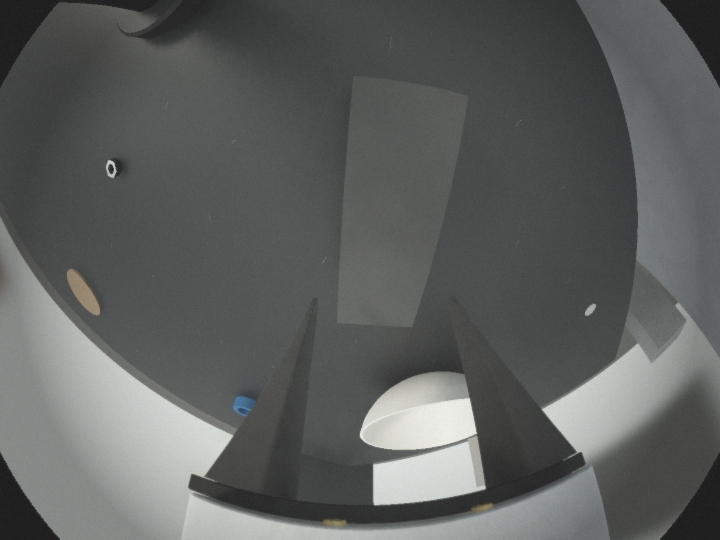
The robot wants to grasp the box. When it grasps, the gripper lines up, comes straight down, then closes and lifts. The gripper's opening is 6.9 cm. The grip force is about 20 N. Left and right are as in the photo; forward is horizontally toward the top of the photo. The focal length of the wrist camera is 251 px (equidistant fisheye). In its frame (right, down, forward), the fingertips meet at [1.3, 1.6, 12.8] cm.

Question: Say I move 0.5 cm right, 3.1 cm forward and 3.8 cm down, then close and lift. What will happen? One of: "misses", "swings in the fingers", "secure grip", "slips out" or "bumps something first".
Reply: secure grip

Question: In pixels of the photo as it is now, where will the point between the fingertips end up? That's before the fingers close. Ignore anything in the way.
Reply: [390, 215]

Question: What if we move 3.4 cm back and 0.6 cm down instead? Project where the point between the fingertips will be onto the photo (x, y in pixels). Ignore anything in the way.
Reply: [380, 334]
